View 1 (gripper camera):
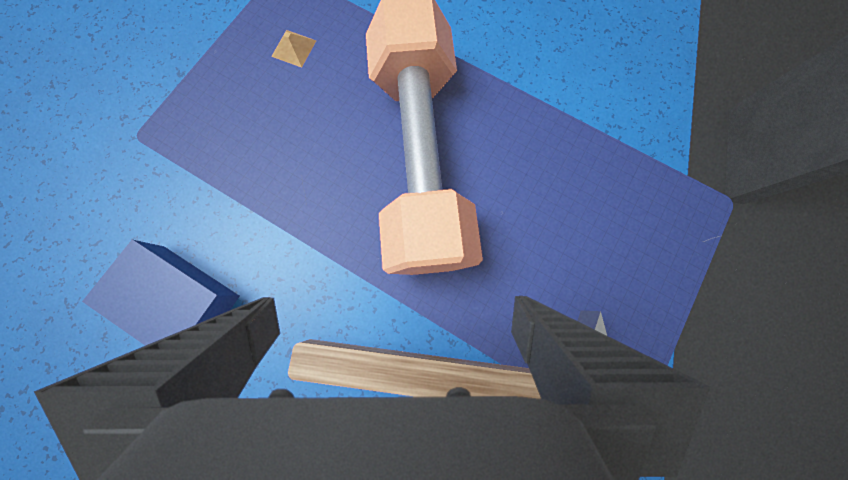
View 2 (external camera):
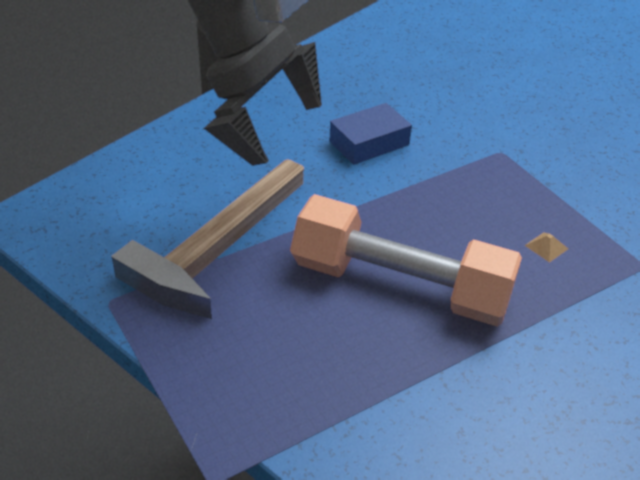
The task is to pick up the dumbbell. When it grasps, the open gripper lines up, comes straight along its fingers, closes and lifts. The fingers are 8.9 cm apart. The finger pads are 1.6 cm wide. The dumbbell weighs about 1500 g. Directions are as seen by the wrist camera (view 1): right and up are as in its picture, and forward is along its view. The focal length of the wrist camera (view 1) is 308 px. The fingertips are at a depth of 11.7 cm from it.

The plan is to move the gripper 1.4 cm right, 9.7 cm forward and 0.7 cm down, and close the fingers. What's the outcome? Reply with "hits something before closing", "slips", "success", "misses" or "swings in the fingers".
misses

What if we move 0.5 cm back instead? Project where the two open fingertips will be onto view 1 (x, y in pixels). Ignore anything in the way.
(271, 318) and (516, 317)

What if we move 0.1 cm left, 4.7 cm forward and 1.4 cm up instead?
(318, 266) and (485, 266)

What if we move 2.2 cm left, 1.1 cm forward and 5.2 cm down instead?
(236, 435) and (451, 433)

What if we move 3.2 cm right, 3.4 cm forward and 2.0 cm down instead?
(376, 340) and (557, 339)
